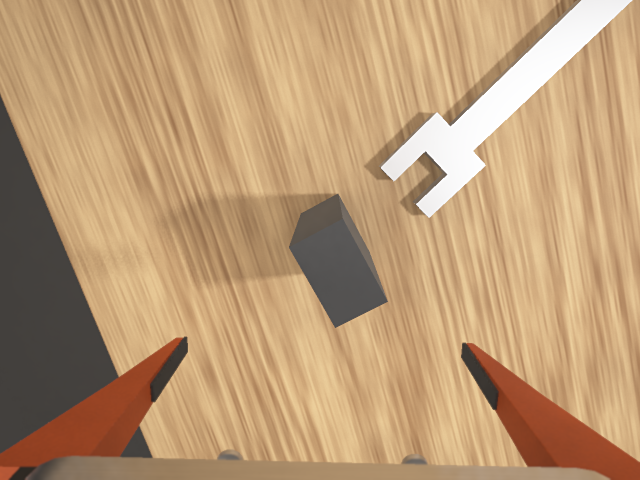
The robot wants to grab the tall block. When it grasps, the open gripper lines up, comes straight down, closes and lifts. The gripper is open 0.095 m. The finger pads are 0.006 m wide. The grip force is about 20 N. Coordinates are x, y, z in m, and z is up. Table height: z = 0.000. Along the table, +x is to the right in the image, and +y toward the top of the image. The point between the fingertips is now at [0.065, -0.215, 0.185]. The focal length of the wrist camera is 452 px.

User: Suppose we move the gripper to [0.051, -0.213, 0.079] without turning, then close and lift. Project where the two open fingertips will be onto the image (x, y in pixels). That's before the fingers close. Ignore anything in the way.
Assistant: [219, 258] and [384, 261]

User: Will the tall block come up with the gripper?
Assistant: Yes

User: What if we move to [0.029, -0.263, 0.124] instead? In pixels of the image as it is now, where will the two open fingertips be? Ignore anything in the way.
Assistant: [160, 378] and [348, 382]

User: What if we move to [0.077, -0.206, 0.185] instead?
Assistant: [222, 319] and [500, 324]
